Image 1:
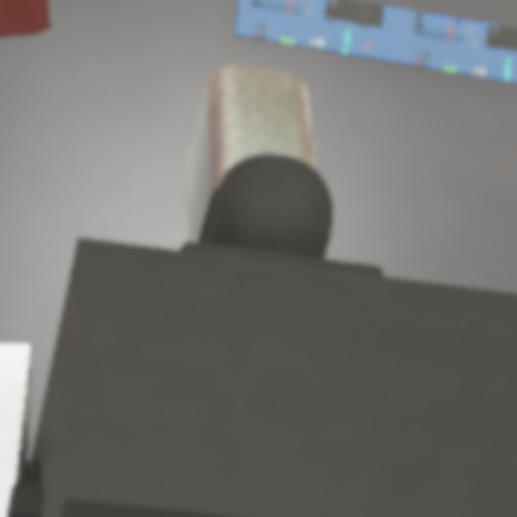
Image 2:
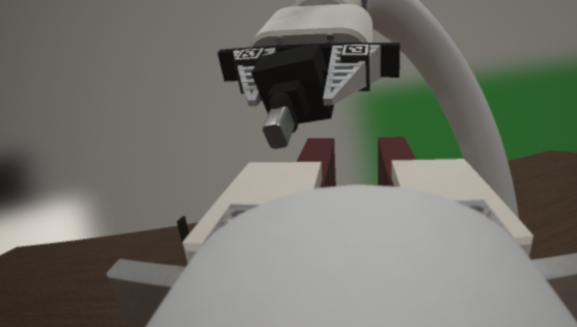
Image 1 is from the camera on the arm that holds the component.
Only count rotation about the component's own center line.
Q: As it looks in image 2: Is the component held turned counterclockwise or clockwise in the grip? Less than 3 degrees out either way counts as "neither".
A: Counterclockwise

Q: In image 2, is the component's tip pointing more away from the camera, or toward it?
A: Toward
